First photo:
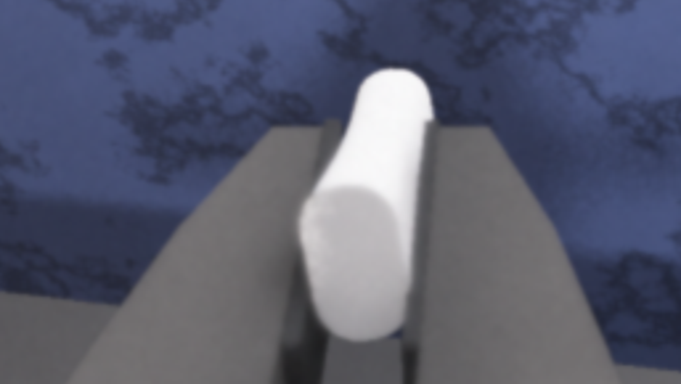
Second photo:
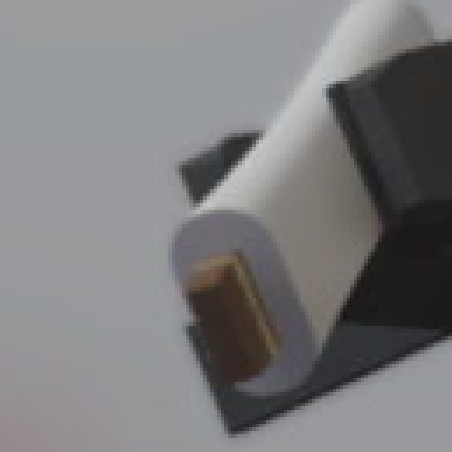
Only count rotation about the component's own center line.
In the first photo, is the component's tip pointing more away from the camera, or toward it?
away
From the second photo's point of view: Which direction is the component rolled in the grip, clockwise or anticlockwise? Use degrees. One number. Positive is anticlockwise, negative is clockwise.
-8
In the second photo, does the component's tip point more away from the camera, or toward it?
toward
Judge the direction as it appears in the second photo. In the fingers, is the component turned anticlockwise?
no
